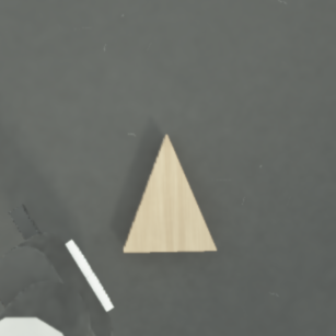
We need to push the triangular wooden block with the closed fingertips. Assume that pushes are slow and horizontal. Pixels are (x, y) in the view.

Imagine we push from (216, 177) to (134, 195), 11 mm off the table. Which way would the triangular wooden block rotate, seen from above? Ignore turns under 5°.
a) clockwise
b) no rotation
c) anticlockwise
c
